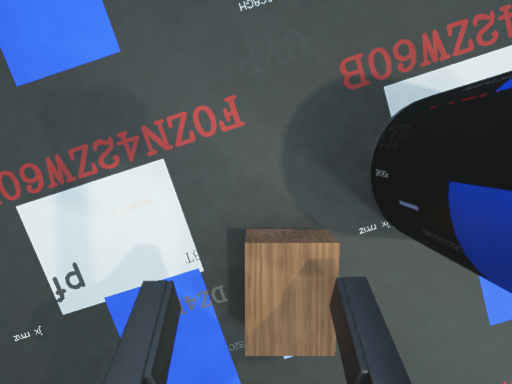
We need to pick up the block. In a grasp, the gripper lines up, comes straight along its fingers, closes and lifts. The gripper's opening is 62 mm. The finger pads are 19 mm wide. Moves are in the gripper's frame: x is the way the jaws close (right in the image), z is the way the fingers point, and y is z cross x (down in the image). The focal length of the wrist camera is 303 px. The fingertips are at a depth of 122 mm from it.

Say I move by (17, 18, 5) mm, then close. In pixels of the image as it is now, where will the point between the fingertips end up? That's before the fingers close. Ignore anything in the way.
(293, 307)

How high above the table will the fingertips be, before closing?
24 mm

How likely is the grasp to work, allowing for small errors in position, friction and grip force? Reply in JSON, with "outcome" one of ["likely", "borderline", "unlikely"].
{"outcome": "borderline"}
